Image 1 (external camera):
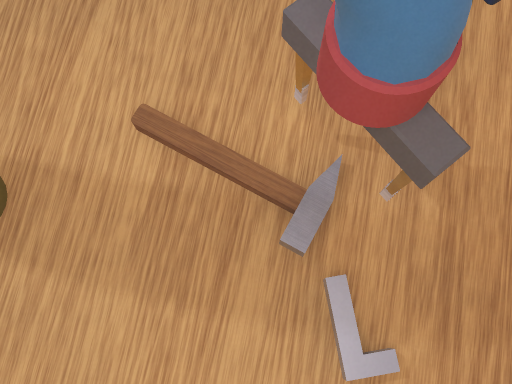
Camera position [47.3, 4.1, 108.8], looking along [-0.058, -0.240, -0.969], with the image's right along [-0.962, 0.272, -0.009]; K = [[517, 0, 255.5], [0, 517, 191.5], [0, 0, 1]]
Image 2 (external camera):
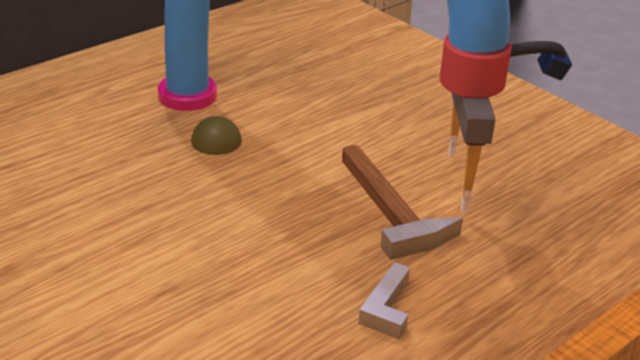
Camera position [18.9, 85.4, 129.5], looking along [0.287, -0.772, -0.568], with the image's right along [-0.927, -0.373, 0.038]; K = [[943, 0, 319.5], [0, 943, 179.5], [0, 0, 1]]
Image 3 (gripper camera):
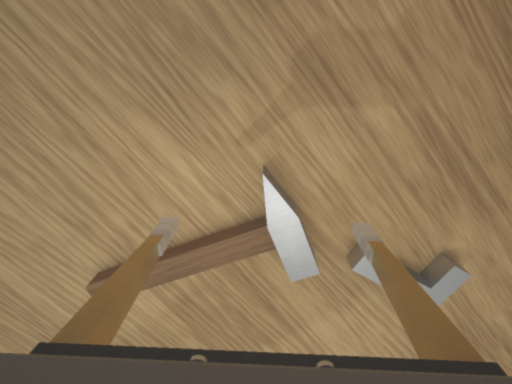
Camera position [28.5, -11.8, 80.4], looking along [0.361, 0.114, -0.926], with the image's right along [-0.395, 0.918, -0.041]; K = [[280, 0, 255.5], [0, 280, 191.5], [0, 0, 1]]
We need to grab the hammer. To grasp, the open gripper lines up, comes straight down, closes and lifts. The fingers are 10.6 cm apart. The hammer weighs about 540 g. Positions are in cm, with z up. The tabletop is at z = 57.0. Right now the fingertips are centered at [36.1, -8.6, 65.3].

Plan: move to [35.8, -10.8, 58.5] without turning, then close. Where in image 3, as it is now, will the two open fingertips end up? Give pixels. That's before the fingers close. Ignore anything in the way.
[178, 170] and [307, 173]

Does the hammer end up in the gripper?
No

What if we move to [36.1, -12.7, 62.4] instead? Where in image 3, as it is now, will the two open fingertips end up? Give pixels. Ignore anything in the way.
[135, 180] and [287, 184]

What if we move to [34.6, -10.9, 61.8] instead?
[169, 168] and [320, 172]

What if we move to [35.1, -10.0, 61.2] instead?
[181, 177] and [327, 180]
